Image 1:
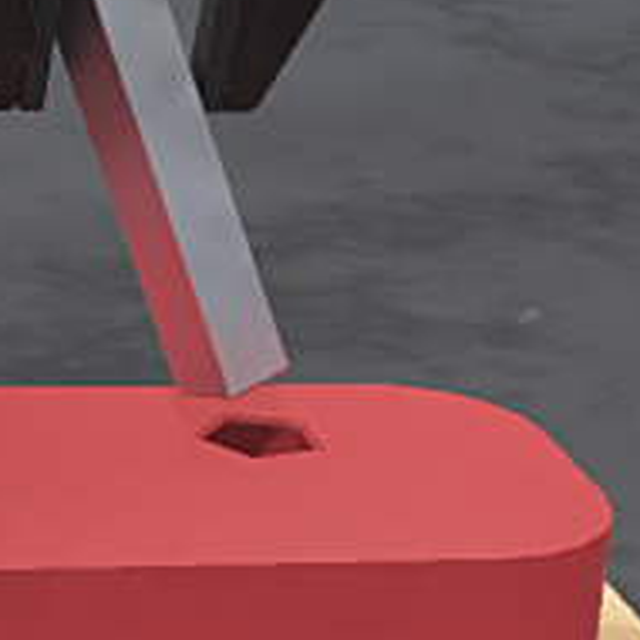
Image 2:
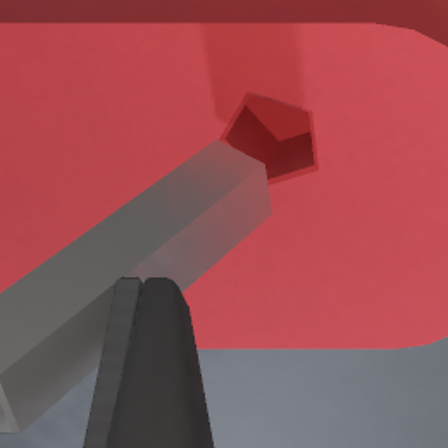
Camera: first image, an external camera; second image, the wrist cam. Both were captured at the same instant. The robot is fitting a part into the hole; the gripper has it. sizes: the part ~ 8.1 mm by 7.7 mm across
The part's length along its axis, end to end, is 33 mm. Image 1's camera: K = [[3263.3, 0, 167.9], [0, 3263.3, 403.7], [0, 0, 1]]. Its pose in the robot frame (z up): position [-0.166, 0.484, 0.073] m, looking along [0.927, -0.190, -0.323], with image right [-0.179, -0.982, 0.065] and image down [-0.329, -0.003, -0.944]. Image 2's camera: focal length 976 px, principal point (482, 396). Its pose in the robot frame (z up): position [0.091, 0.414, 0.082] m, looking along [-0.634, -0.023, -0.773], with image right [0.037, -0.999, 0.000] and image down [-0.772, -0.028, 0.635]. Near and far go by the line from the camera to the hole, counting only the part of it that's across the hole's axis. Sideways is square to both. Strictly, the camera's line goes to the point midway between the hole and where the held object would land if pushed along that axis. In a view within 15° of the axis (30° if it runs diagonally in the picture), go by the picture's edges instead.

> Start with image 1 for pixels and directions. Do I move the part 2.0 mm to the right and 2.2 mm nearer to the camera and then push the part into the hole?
No. That move goes the wrong way. Tilt the part's back end 21 degrees to the right and 7 degrees further from the camera, pivoting on its tip. Shift the part 2.0 mm to the right and 2.2 mm further from the camera. Then push it straight in.
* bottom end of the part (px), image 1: (236, 376)
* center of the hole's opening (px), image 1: (259, 435)
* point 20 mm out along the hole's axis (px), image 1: (280, 167)
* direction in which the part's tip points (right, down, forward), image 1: [0.31, 0.87, 0.39]
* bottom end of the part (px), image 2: (238, 181)
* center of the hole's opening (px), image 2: (271, 140)
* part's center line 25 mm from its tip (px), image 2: (49, 329)
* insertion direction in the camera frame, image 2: [0.00, -0.63, 0.77]
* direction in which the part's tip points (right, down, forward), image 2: [0.38, -0.59, 0.71]
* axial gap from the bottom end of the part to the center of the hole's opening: 5.1 mm
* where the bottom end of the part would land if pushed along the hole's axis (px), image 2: (248, 156)
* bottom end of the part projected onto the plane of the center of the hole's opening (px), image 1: (231, 443)
